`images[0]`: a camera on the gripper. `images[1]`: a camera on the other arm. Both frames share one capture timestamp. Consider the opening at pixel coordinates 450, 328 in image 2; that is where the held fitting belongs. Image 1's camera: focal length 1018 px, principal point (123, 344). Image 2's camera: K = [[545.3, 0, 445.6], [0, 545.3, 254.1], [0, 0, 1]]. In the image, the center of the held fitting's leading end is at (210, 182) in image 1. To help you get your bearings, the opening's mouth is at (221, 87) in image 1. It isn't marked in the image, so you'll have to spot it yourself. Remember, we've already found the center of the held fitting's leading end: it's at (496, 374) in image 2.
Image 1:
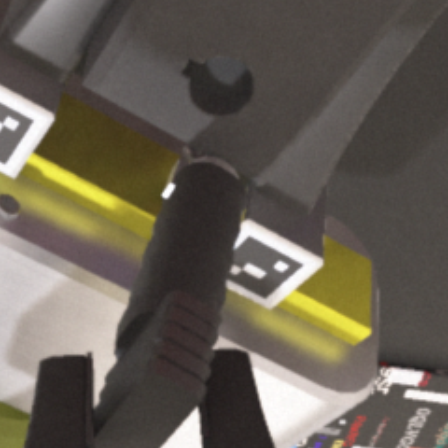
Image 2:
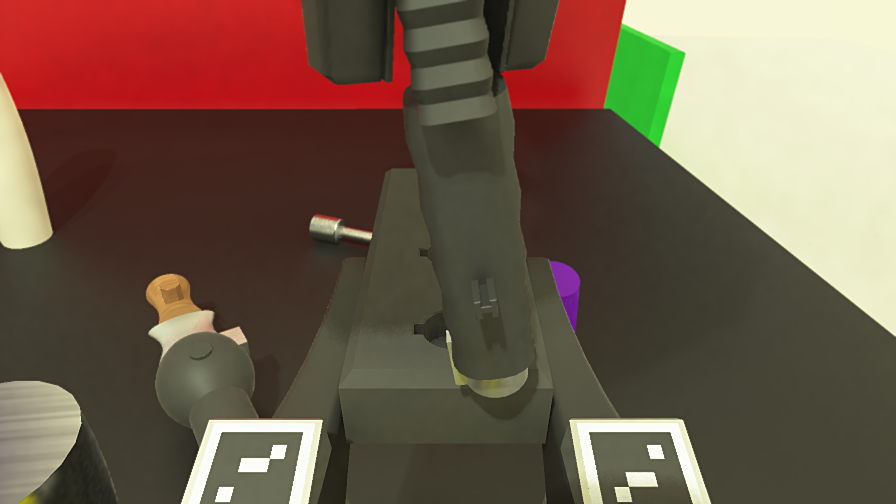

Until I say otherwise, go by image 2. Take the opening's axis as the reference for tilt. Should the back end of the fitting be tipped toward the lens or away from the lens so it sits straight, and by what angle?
Away from the lens, 2°
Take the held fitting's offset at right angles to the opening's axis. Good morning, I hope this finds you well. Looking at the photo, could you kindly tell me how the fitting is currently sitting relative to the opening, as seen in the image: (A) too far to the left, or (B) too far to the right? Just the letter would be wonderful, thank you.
B
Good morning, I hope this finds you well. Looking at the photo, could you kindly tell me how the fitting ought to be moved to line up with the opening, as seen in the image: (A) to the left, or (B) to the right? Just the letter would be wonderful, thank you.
A
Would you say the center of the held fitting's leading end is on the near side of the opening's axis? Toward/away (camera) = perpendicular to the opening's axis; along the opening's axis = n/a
yes
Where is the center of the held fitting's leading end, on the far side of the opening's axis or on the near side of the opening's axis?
near side
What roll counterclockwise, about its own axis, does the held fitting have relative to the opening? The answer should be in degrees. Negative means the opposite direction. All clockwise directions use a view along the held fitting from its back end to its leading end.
2
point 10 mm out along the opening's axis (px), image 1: (222, 120)
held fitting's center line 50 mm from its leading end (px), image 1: (153, 376)
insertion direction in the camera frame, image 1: [0.06, -0.67, 0.74]
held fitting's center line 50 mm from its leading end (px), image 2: (446, 39)
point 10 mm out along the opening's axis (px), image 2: (450, 282)
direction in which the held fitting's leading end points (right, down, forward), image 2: [0.16, 0.81, 0.56]
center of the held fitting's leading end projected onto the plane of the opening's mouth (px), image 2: (495, 386)
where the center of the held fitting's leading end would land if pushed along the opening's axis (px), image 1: (210, 173)
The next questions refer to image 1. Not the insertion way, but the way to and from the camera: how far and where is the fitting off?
15.4 mm too far from the camera
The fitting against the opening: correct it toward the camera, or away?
toward the camera
